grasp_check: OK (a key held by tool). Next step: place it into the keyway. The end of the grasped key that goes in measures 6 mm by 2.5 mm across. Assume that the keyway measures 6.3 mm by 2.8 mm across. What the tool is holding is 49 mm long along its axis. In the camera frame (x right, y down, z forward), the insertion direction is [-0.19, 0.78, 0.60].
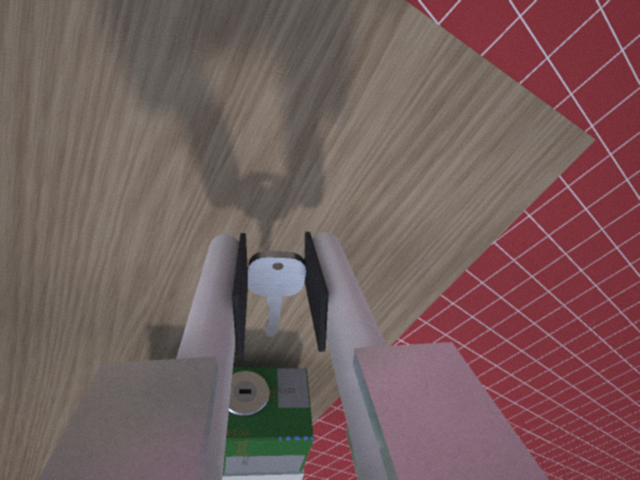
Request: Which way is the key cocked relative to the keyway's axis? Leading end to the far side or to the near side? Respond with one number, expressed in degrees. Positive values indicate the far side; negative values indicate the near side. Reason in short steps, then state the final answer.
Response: If it were straight, the key would be seen about 40° from end-on
It's seen about 34° from end-on
Its back end leans 40 - 34 = 6° to the near side, so its leading end points to the far side
Answer: 6

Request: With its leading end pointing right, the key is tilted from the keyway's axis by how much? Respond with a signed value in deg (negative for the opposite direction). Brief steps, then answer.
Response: Leading end at (270, 334)
30 mm back along its center line: (274, 290)
If it were straight, that would be at (279, 285)
The difference has a component of 3.5 px left
At about 2.58 px/mm, that's 3.5 / 2.58 = 1.4 mm
Its back end leans asin(1.4 / 30) = 3° that way, so its leading end points right
Answer: 3

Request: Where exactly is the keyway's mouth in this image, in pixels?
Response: (245, 391)
